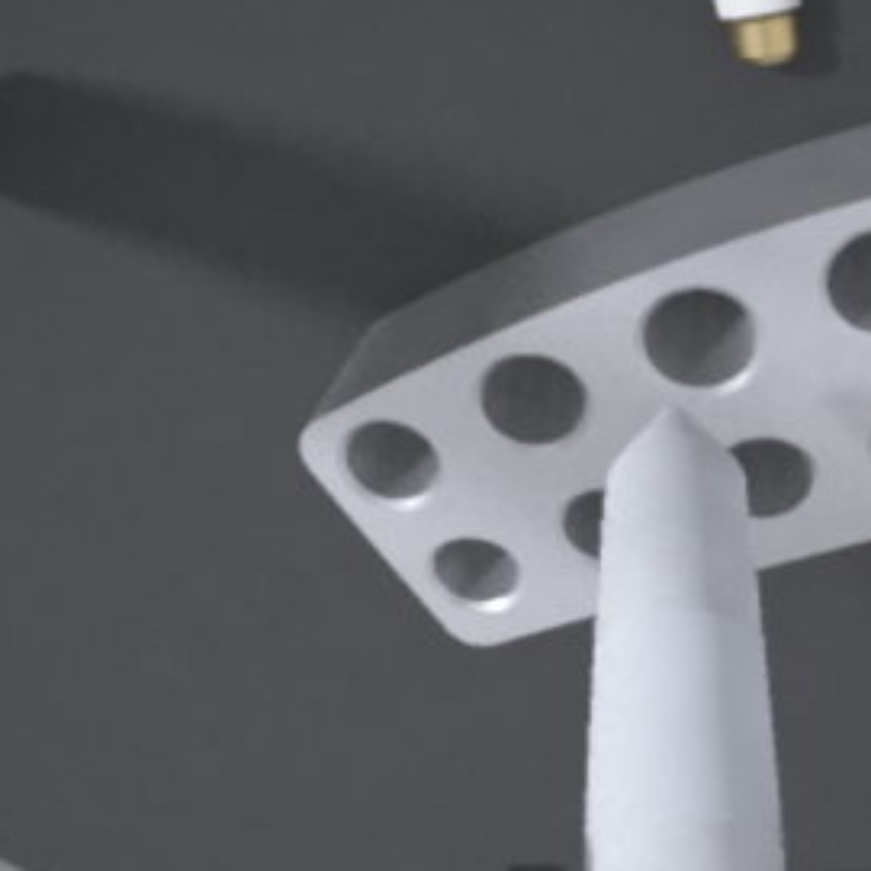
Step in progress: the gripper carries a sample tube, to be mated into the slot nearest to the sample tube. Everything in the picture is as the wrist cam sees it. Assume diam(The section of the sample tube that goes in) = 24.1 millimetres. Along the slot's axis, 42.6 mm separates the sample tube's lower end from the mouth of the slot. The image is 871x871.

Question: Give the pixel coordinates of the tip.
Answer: (674, 418)

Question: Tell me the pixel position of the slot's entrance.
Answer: (699, 343)

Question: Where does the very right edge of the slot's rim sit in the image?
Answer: (757, 346)

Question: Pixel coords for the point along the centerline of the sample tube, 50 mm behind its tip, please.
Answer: (678, 611)

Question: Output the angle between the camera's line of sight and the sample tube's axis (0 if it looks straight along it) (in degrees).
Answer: 35°

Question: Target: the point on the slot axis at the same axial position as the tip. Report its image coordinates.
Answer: (698, 445)

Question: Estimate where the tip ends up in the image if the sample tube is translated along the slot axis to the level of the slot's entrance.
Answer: (680, 320)

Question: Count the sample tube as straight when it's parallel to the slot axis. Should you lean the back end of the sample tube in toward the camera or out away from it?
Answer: toward

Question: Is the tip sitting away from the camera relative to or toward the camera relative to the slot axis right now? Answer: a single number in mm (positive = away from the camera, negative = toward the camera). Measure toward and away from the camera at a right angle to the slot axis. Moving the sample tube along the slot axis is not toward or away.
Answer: -6.0

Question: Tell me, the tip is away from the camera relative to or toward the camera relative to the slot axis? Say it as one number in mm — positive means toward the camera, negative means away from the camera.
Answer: 6.0

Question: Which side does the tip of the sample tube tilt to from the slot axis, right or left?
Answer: Left

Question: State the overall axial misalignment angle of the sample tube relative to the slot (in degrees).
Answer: 3°
